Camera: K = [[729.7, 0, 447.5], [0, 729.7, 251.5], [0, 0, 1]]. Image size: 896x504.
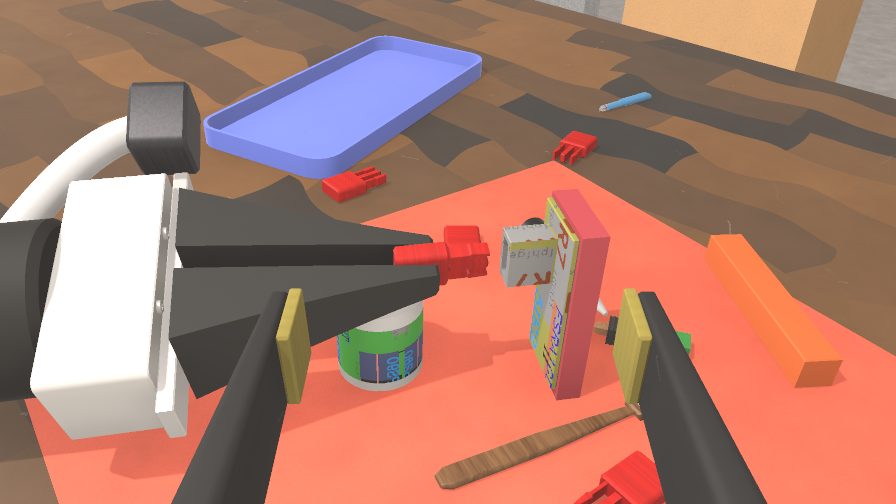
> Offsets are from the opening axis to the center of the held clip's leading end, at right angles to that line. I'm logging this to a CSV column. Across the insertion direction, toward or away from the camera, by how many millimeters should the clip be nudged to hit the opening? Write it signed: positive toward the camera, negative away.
3.1

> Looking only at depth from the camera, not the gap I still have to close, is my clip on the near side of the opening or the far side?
It's on the far side.

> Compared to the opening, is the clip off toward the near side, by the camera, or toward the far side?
Toward the far side, 3.1 mm.
